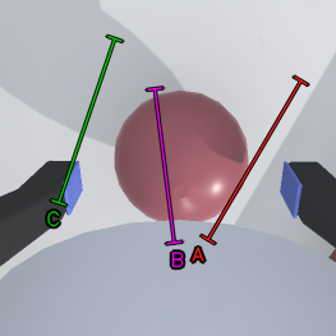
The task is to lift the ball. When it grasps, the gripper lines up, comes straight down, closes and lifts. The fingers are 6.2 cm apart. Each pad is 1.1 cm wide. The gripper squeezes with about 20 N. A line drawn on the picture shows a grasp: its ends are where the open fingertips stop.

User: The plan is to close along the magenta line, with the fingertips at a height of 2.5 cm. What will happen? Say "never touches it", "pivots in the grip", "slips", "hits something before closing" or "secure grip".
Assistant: secure grip
